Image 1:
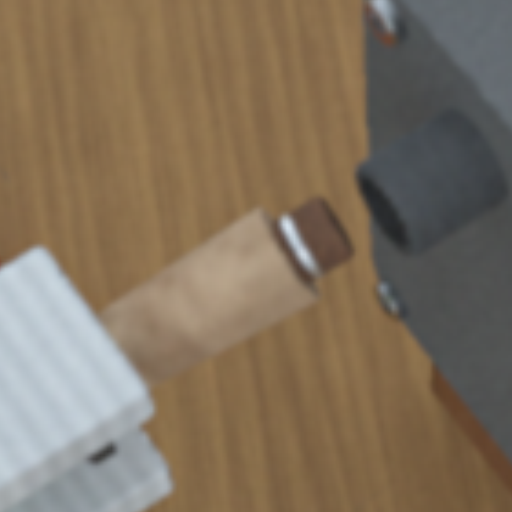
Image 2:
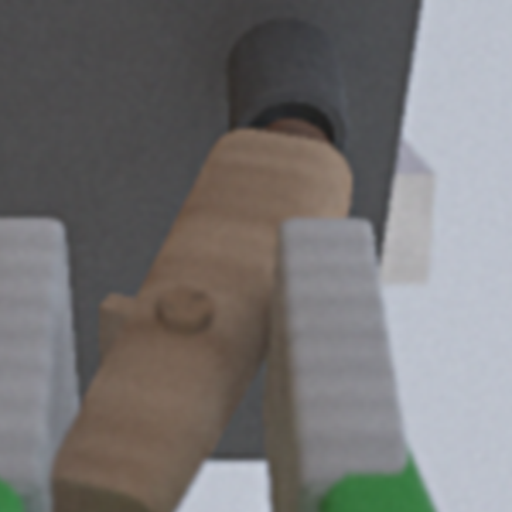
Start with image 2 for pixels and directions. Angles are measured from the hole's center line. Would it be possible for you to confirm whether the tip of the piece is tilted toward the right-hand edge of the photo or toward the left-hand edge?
It is tilted toward the right-hand edge.
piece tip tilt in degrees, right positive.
16
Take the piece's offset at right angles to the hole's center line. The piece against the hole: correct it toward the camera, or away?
away
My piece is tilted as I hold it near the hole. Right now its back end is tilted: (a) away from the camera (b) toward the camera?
b
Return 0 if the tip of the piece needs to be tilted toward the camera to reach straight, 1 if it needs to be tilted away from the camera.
0
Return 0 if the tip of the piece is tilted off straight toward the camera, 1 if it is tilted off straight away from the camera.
1
